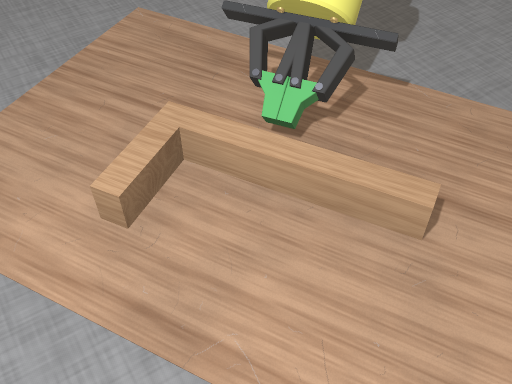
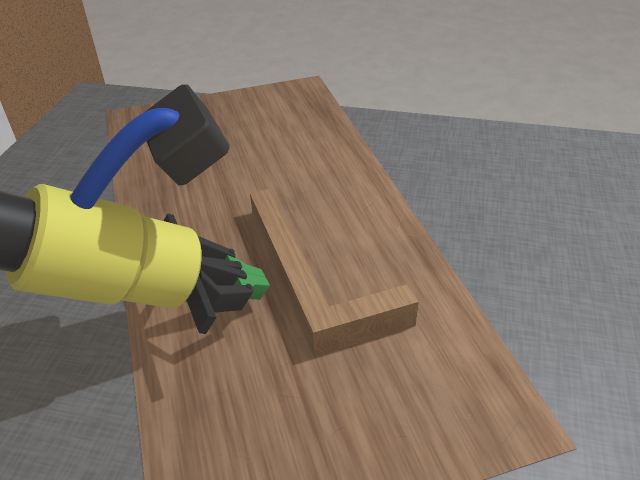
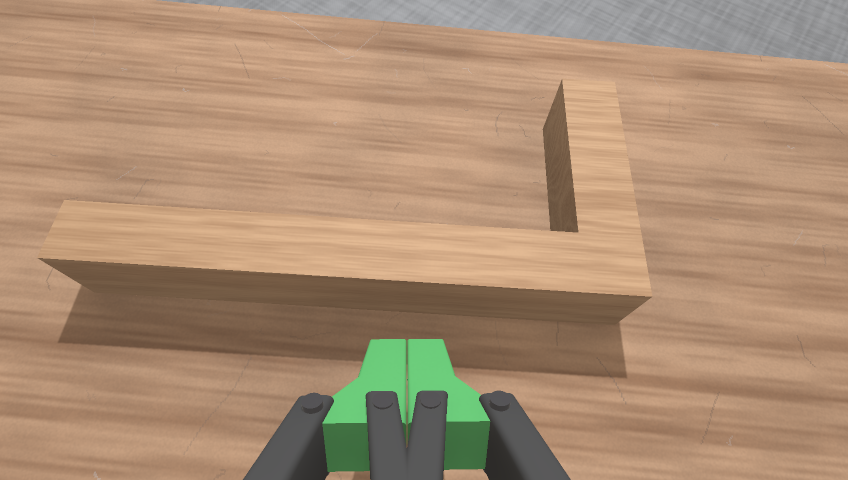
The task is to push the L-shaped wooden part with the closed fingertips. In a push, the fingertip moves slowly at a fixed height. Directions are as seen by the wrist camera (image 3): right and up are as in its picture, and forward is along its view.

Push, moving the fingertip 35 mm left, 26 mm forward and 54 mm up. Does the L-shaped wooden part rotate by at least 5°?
Yes.

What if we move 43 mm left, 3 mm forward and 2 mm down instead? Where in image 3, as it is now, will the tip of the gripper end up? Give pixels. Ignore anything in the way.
(252, 366)

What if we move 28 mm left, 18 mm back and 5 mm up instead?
(285, 361)
